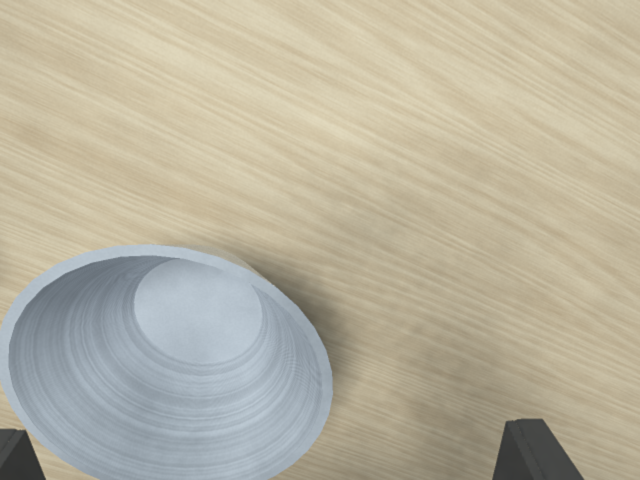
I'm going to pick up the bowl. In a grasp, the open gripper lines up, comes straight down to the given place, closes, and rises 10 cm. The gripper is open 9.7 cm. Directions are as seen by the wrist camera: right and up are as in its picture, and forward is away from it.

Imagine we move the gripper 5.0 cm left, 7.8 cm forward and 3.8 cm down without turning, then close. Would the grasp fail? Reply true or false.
true

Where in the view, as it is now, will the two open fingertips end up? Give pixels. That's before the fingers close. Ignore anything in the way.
[35, 466] and [289, 461]

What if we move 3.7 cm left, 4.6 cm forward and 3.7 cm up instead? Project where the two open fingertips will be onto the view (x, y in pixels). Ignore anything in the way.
[14, 277] and [323, 273]

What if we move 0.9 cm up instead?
[43, 427] and [495, 418]
